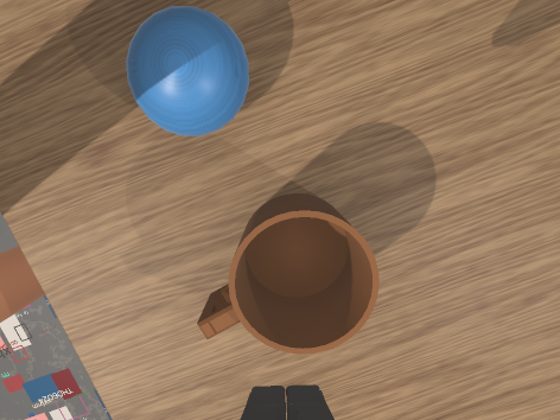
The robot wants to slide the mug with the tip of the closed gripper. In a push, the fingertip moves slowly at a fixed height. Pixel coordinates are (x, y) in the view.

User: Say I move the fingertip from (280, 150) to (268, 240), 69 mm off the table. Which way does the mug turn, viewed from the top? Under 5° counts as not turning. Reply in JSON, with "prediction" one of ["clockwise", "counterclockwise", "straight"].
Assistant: {"prediction": "counterclockwise"}
